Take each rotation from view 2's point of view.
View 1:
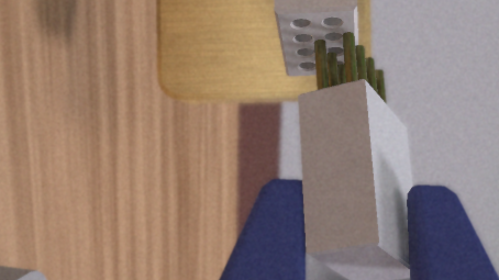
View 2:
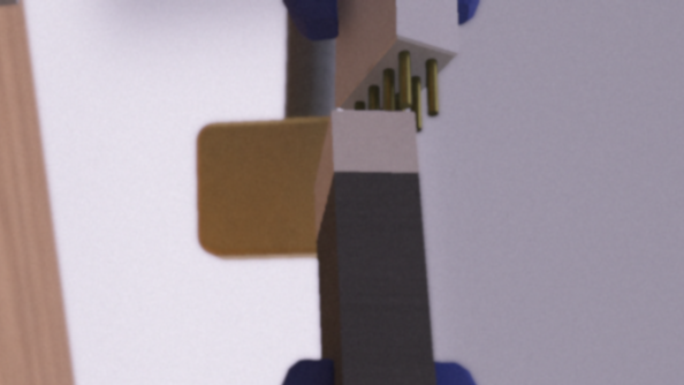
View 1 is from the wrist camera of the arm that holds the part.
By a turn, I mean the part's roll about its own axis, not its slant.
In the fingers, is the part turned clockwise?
Yes
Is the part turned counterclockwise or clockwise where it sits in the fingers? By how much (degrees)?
Clockwise, 30 deg
